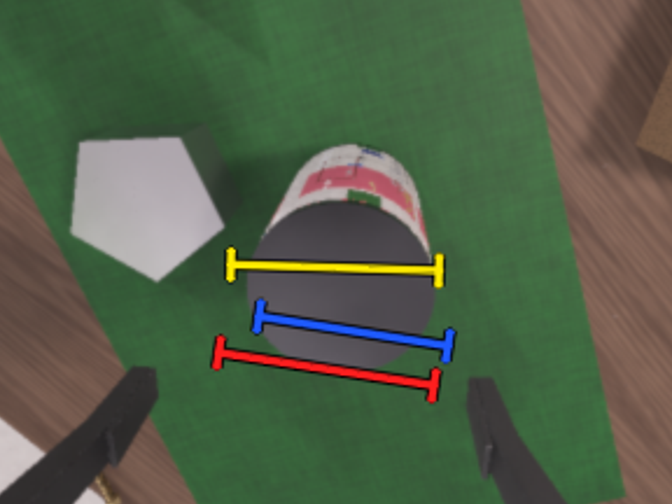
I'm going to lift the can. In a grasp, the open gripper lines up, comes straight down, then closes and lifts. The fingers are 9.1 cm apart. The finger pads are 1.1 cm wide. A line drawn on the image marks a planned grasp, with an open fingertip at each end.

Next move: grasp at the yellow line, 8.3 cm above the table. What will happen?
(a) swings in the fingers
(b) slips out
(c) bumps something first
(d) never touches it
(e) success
e
